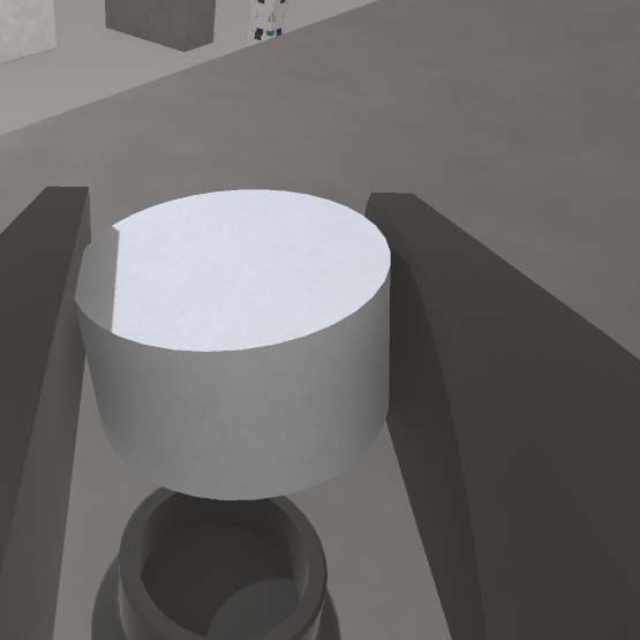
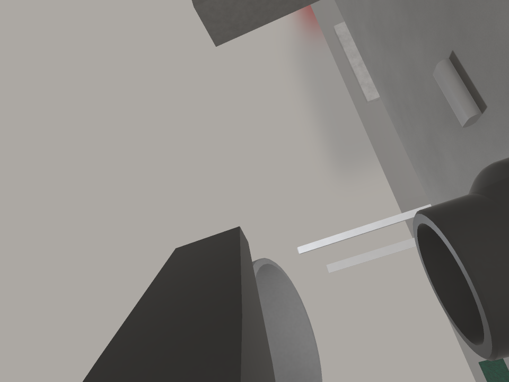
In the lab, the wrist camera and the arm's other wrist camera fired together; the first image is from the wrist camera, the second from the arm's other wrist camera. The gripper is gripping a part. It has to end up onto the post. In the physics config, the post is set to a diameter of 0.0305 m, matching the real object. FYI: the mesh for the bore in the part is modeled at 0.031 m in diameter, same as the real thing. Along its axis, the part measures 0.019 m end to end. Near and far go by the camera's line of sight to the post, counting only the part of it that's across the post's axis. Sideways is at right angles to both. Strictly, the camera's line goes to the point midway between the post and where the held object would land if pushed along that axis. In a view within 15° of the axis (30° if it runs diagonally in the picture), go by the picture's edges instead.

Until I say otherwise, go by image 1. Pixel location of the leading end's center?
[240, 389]
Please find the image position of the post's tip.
[222, 553]
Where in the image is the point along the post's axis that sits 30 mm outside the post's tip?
[238, 407]
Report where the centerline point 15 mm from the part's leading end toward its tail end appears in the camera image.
[229, 283]
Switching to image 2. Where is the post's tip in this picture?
[445, 280]
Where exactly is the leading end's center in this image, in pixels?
[289, 331]
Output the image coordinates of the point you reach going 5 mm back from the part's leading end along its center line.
[269, 337]
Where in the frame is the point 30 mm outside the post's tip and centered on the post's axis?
[307, 320]
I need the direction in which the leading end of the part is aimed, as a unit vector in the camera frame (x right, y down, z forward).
[0.86, -0.40, -0.31]
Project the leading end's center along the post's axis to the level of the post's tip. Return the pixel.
[449, 286]
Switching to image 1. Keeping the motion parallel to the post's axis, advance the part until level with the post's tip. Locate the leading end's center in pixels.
[221, 562]
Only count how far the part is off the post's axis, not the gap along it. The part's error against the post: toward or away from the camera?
Toward
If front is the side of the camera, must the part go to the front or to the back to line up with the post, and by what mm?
To the back, 1 mm.
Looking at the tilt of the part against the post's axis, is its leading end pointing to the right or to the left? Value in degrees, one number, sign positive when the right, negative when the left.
10
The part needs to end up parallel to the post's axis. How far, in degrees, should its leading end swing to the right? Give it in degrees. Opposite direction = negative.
-10
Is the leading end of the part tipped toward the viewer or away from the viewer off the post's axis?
toward
